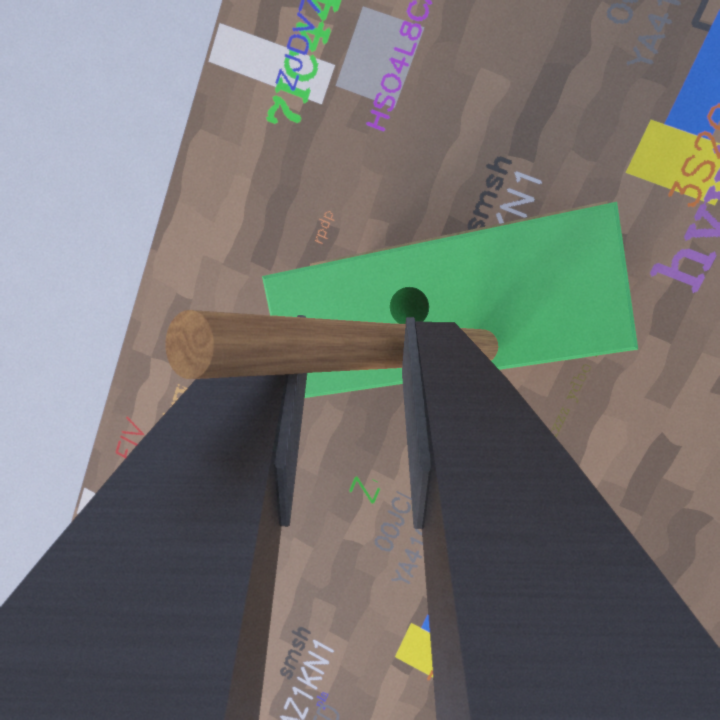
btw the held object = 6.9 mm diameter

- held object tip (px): (481, 346)
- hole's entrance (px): (409, 307)
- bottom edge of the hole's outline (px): (409, 327)
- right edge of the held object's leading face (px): (498, 347)
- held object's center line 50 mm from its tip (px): (341, 345)
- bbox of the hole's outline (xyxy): [389, 286, 429, 327]
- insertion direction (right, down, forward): [0.27, -0.16, 0.95]
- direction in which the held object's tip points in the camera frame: [0.54, -0.02, 0.84]

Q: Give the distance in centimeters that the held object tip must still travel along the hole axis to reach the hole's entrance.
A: Can't tell exactly when looking along the axis: probably 0.00 to 0.80 cm. A side view would settle it.
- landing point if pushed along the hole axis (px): (482, 345)

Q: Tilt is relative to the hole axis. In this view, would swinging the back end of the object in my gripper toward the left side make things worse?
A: Yes

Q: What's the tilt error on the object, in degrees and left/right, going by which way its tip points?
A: 17° right

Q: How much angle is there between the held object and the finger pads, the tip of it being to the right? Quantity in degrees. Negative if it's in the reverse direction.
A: 33

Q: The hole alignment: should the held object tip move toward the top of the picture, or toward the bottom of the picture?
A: up

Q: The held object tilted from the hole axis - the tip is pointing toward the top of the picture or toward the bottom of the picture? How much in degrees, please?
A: down, 7°

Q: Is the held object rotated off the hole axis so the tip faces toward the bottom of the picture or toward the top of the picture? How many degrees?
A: down, 7°

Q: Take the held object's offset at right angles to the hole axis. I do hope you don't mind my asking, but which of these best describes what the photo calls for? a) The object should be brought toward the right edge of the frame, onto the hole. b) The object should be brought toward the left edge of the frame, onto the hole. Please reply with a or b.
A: b

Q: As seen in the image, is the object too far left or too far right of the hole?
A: Too far right
